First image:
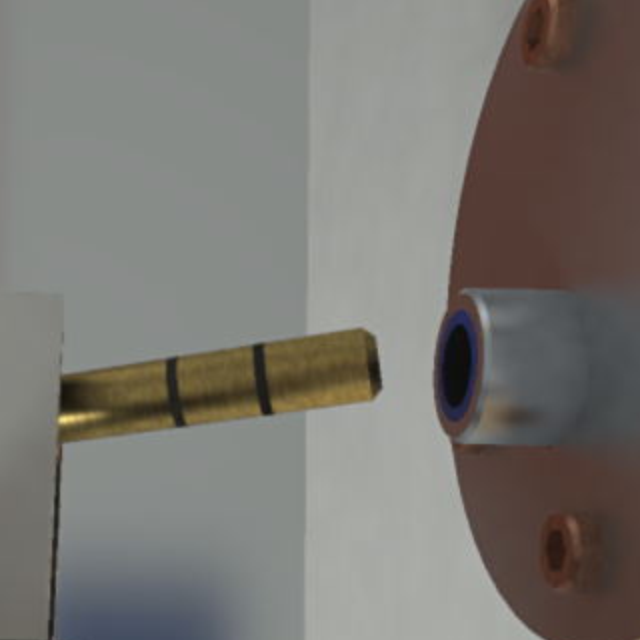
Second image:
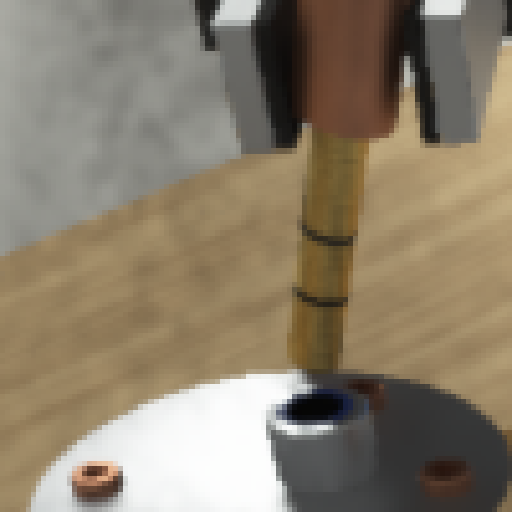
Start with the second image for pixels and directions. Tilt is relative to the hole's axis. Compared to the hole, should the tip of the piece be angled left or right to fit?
Right.

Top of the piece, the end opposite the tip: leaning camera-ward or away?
Camera-ward

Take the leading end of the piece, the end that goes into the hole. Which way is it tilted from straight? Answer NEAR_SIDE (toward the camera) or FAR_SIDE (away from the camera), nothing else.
FAR_SIDE

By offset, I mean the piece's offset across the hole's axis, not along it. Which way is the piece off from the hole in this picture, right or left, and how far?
Right, 1 mm

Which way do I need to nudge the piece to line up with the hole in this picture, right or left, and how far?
Left, 1 mm

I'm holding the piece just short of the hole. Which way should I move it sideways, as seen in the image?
Left.

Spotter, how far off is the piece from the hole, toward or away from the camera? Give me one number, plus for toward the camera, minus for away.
+1 mm
